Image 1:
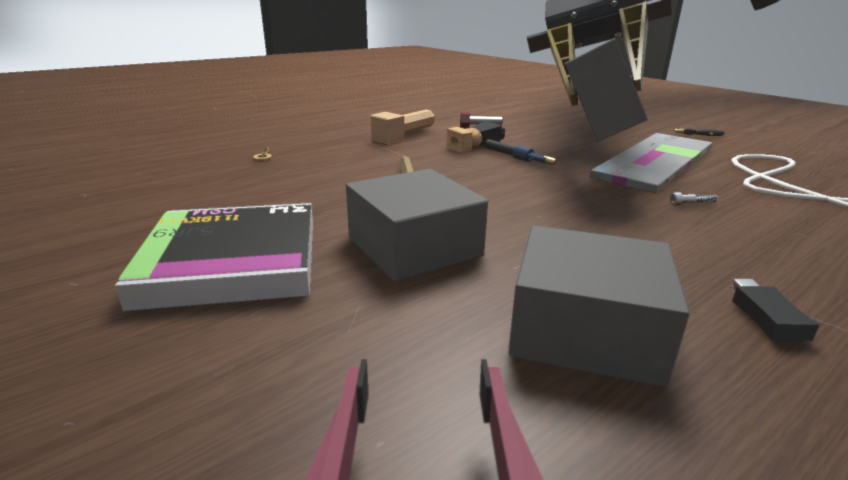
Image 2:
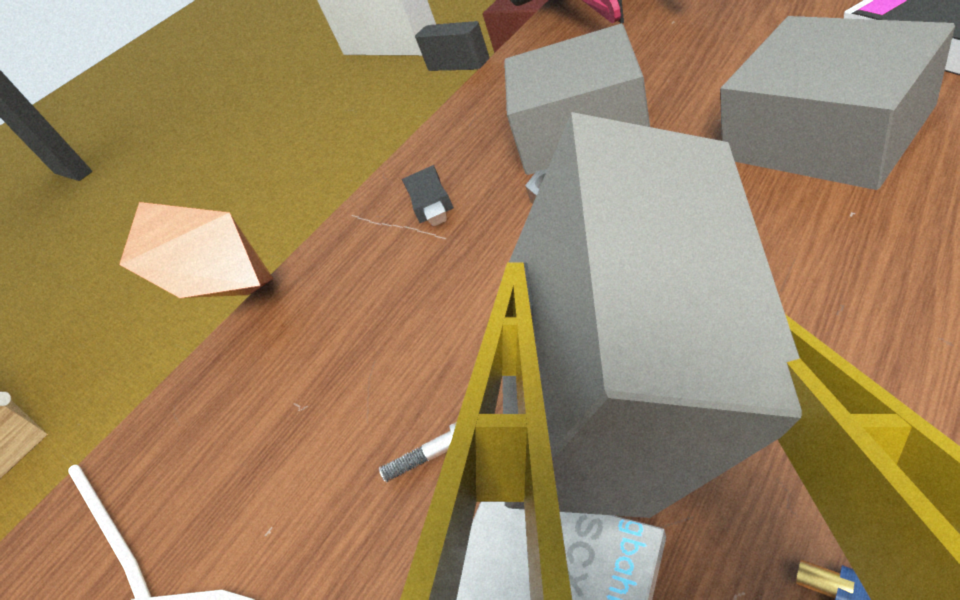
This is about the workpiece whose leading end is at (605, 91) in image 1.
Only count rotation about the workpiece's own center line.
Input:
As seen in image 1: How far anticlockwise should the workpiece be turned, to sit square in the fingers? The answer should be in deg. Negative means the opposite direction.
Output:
-12.9
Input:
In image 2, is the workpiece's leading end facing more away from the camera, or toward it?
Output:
Away
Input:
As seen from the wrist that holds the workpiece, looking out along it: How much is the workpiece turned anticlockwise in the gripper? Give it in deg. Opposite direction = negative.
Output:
-12.9
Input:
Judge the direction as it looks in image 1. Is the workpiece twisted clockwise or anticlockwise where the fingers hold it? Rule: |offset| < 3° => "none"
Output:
Anticlockwise
